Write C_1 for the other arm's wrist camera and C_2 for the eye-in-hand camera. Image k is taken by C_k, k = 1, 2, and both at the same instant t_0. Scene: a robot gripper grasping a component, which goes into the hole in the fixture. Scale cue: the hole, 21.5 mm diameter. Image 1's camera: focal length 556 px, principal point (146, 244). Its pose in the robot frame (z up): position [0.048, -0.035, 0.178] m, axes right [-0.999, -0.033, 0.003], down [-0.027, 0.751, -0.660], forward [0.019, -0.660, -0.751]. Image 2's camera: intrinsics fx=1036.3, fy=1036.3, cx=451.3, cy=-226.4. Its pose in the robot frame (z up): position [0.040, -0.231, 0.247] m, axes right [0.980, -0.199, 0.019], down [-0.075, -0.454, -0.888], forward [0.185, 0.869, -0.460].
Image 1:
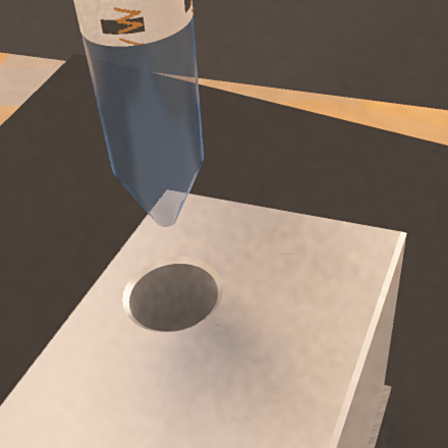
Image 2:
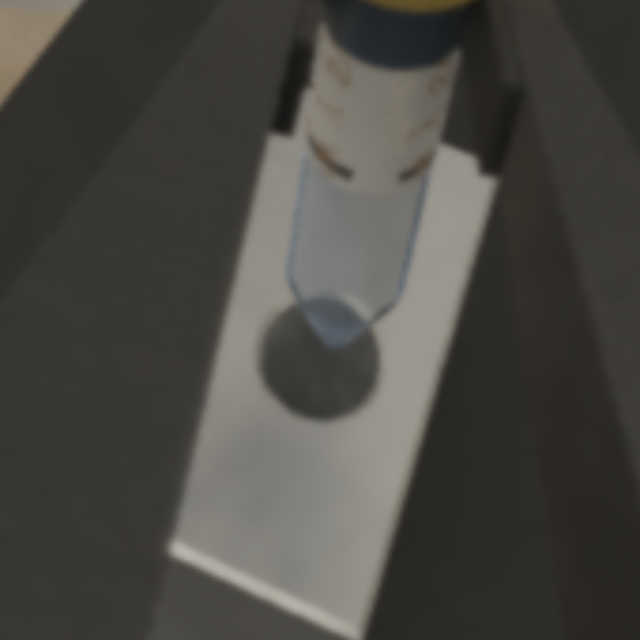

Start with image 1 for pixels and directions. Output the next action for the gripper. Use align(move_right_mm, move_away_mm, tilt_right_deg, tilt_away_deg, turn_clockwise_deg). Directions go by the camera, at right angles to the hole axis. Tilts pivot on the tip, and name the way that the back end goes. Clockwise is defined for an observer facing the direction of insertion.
align(-2.6, -6.1, -3, 4, 0)
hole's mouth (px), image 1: (172, 292)
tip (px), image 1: (166, 219)
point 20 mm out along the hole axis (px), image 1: (156, 229)
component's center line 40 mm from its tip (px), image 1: (141, 52)
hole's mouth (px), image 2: (322, 351)
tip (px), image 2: (335, 334)
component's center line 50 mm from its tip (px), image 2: (375, 119)
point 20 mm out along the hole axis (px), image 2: (343, 285)
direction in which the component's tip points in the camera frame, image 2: [-0.17, 0.86, 0.48]
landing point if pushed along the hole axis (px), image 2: (317, 390)
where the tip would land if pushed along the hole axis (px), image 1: (178, 271)

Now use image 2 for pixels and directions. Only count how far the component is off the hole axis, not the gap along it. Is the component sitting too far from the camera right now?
No
